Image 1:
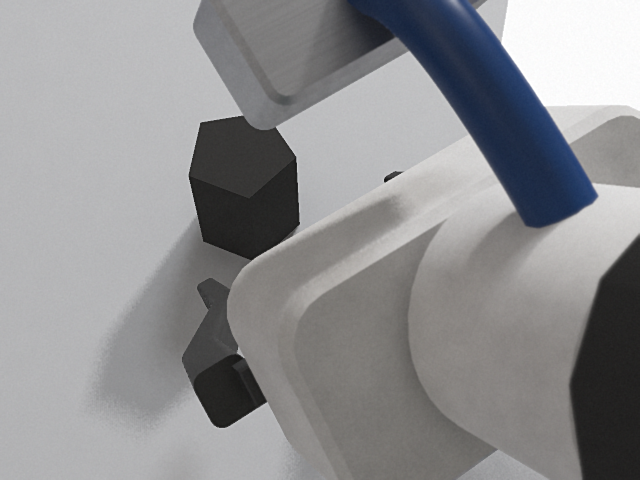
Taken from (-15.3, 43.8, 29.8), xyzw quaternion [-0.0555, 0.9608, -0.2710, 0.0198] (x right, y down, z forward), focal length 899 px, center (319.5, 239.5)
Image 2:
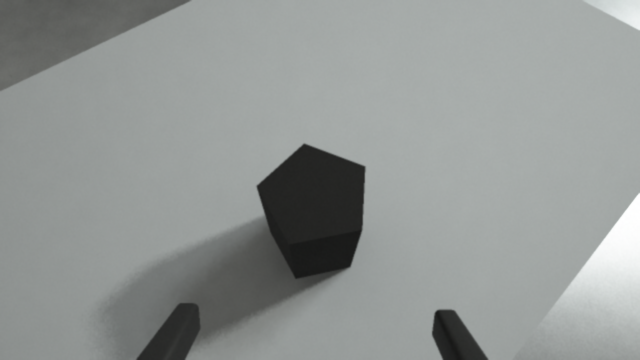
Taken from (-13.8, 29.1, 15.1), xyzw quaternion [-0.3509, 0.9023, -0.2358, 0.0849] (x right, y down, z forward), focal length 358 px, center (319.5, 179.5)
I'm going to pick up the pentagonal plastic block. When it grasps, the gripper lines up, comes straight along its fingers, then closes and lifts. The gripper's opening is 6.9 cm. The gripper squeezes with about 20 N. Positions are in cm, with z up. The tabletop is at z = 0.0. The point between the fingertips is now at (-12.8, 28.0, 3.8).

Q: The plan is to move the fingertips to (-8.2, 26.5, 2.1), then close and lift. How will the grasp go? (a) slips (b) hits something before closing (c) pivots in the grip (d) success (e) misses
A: b

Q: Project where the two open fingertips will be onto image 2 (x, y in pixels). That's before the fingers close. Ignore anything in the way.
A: (167, 211) and (343, 215)
